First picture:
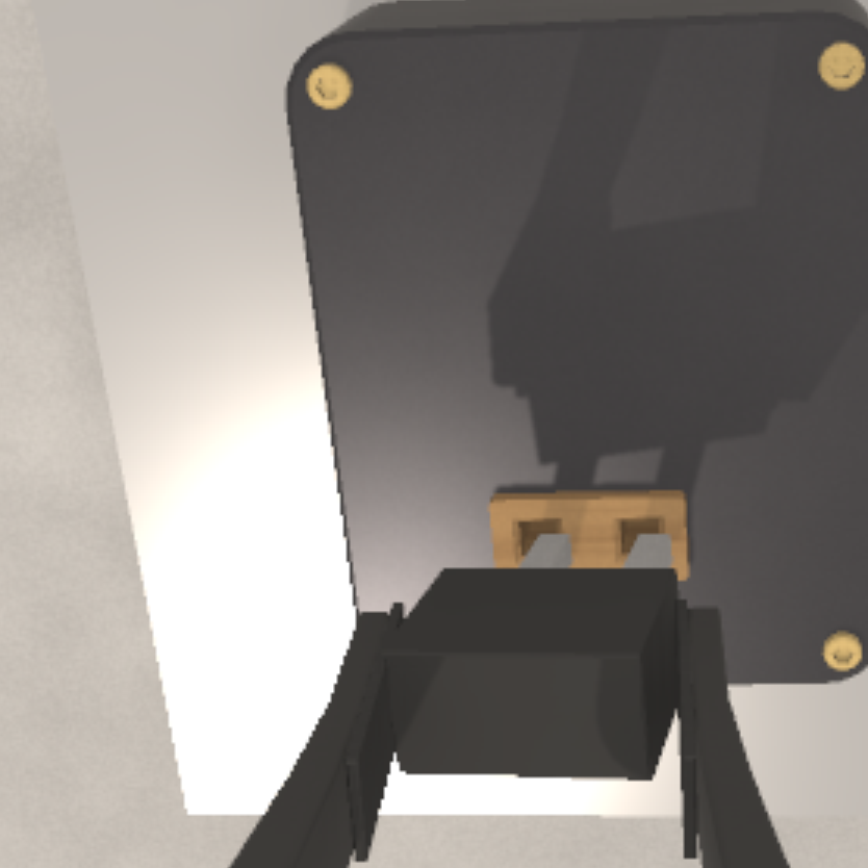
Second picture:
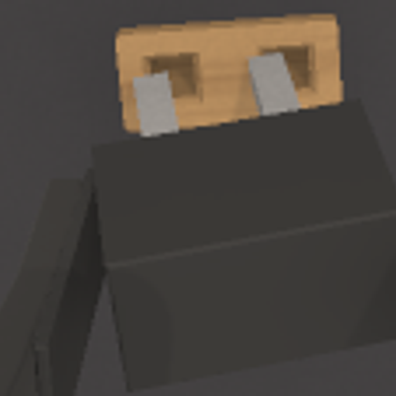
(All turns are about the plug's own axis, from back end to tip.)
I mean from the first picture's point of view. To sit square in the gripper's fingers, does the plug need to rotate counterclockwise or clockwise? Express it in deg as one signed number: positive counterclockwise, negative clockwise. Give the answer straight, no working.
-4
